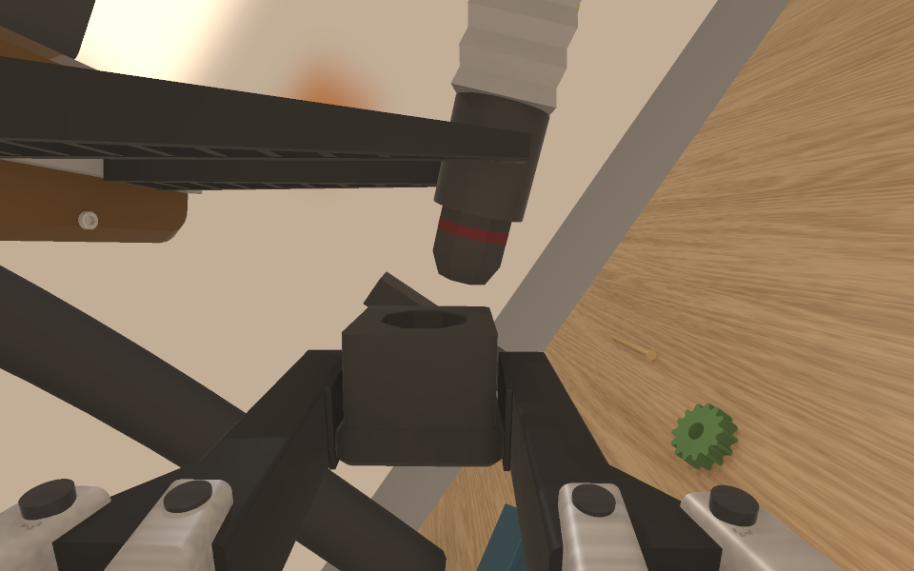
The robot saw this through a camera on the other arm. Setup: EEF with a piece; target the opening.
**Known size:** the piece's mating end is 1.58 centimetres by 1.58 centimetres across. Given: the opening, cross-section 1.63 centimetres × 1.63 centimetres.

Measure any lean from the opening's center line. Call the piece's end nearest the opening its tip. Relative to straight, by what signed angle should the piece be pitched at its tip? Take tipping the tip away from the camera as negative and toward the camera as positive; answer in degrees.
+7°

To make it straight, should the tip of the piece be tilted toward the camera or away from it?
The tip should be tilted 7° toward the camera.

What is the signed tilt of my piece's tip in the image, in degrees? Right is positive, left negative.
-12°

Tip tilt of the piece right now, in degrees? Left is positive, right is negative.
+12°

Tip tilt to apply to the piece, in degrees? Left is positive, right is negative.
-12°

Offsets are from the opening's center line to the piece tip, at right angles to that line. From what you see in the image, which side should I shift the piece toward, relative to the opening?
The left

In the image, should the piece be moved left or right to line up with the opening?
Left

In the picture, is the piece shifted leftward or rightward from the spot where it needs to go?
It's shifted rightward.

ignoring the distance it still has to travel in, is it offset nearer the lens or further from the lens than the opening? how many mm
further from the lens, 15.8 mm

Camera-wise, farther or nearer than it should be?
Farther

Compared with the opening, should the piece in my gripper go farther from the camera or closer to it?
It should go closer to the camera.
